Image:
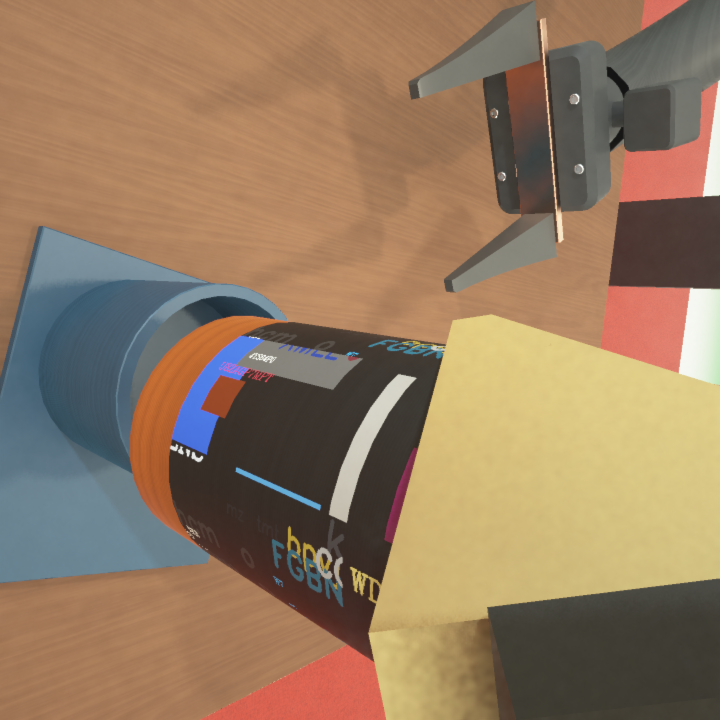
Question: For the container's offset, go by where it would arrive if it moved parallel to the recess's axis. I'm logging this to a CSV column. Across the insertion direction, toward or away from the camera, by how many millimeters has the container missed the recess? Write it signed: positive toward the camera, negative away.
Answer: 19.7

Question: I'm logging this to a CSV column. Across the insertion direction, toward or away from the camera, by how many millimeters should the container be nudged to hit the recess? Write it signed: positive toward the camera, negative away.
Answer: -19.7

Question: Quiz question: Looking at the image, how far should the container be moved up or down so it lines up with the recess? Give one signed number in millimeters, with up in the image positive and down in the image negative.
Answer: +9.4 mm

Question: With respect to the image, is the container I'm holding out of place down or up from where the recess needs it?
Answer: down
